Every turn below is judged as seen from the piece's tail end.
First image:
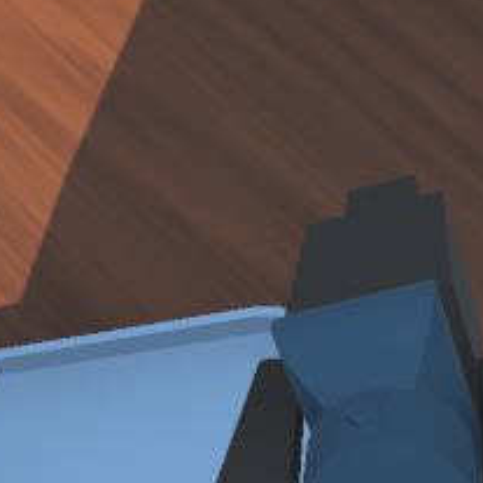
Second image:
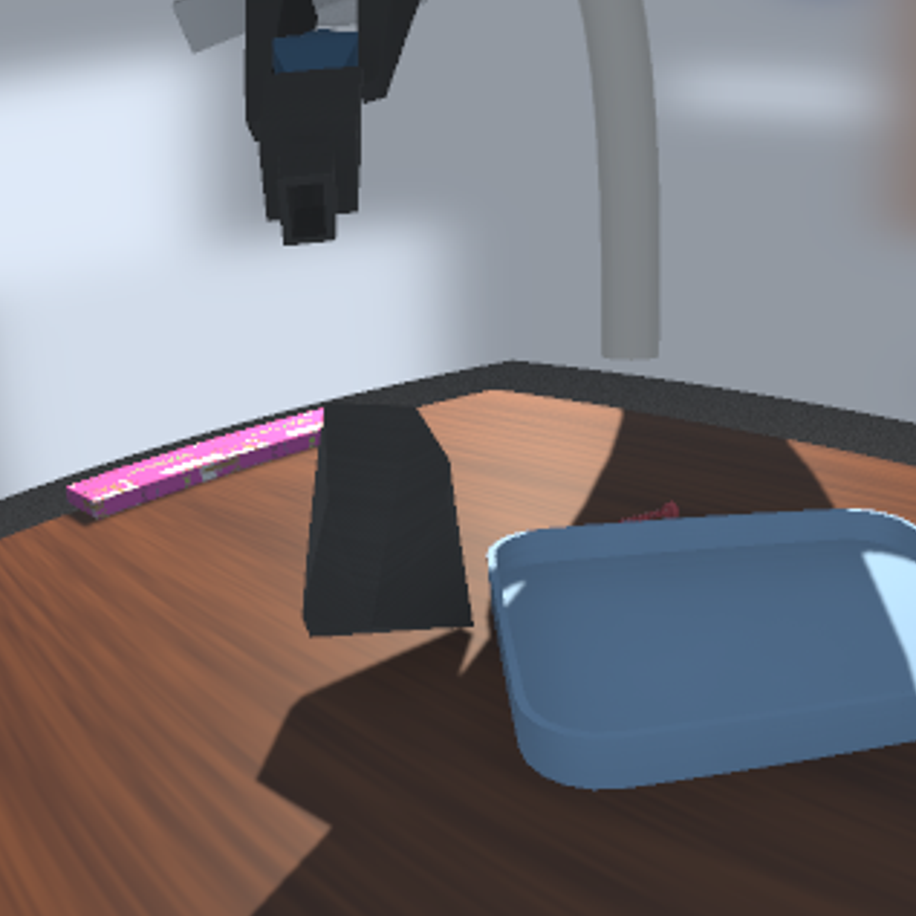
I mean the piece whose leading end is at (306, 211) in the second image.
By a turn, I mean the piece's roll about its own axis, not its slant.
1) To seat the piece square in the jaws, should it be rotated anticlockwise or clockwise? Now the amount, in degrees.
clockwise, 16 degrees
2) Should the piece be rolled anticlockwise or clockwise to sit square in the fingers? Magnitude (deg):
clockwise, 16 degrees
